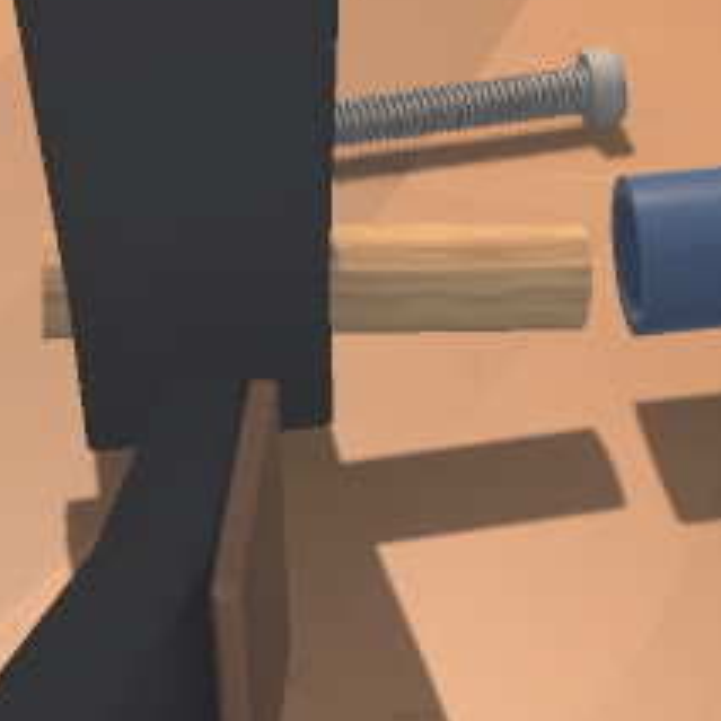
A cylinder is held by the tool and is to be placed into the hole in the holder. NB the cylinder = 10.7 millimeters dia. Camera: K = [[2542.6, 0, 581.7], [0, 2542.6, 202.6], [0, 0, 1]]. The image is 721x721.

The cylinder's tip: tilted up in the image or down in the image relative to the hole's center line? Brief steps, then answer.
Tip at (580, 275)
50 mm back along its center line: (68, 282)
If it were straight, that would be at (71, 328)
The difference has a component of 45.4 px up in the image
At about 10.43 px/mm, that's 45.4 / 10.43 = 4.4 mm
Its rear end leans asin(4.4 / 50) = 5° that way, so its tip points down in the image
Answer: Down
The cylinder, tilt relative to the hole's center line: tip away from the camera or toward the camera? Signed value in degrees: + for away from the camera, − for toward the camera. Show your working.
If it were straight, the cylinder would be seen about 80° from end-on
It's seen about 78° from end-on
Its rear end leans 80 - 78 = 2° toward the camera, so its tip points away from the camera
Answer: 2
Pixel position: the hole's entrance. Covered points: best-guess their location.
(627, 256)
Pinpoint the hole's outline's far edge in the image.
(617, 257)
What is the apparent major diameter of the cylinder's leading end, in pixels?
107 px
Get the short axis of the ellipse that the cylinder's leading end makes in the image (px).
22 px
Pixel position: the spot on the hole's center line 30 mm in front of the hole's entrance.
(328, 287)
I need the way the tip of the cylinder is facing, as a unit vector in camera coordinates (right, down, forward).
[0.98, -0.01, 0.21]
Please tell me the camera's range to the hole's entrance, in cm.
25.4 cm
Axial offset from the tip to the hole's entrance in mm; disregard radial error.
4.9 mm
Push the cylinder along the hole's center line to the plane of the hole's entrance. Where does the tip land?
(629, 270)
